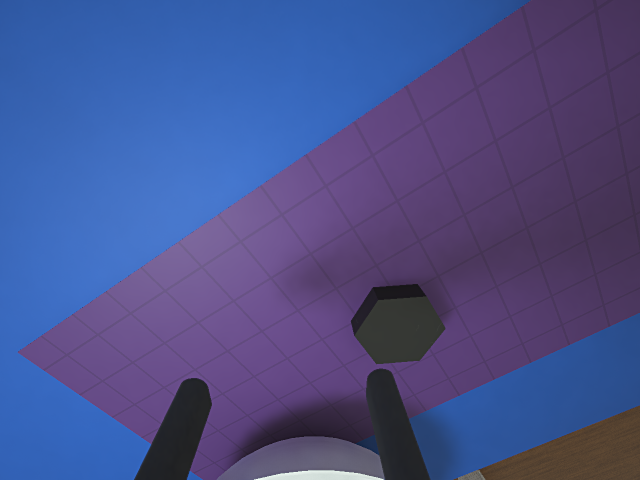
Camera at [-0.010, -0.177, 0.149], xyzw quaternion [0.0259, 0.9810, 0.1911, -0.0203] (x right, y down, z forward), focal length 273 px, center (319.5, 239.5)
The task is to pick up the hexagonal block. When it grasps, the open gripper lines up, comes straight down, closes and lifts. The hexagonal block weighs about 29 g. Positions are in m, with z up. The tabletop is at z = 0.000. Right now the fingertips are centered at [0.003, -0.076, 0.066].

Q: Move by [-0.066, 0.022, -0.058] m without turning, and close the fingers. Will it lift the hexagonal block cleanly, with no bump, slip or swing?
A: Yes

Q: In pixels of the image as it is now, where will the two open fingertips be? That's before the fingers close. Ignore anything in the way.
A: [347, 330] and [445, 325]

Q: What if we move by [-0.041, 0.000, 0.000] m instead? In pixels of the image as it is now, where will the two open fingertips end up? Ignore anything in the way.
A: [308, 385] and [459, 377]

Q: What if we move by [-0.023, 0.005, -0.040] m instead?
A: [276, 333] and [390, 328]

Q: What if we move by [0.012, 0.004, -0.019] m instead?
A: [200, 366] and [334, 360]
